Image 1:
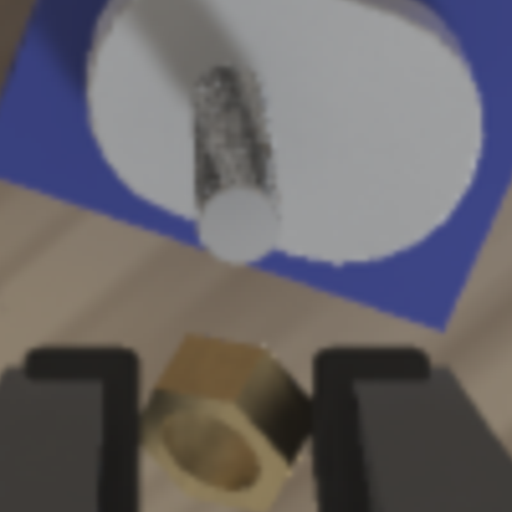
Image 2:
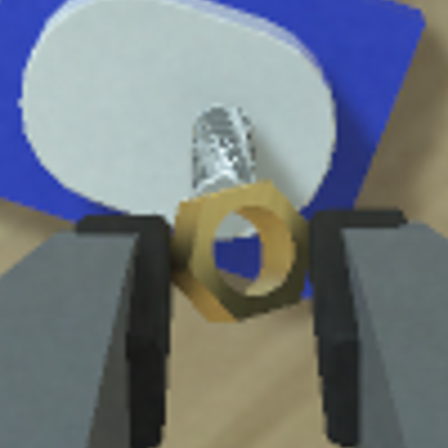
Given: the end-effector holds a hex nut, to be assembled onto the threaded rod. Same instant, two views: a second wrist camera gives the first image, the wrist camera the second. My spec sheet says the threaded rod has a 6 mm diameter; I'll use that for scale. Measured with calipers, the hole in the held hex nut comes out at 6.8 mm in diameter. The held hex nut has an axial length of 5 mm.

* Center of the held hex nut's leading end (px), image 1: [244, 392]
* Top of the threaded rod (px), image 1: [239, 226]
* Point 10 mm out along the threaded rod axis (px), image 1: [243, 290]
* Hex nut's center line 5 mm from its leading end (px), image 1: [211, 450]
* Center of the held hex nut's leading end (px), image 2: [224, 254]
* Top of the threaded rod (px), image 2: [222, 209]
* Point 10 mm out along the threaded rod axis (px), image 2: [222, 247]
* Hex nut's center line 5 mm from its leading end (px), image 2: [253, 250]
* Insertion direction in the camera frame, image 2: [0.03, -0.37, 0.93]
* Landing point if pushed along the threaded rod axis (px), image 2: [224, 179]
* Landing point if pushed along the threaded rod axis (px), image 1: [236, 261]
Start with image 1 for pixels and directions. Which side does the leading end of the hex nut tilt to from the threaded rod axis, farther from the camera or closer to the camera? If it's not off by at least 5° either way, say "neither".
Closer
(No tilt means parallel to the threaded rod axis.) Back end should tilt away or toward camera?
toward
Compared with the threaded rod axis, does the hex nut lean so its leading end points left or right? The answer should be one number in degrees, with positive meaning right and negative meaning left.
27.6
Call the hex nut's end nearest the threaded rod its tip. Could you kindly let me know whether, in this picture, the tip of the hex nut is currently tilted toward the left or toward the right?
The tip is tilted toward the right.
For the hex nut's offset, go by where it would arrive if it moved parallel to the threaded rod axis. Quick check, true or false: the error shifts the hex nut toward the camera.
False
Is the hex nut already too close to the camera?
No
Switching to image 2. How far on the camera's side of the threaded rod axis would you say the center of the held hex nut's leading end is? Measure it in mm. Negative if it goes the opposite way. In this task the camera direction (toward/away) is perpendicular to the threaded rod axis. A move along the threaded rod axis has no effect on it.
2.7
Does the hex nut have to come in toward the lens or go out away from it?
out
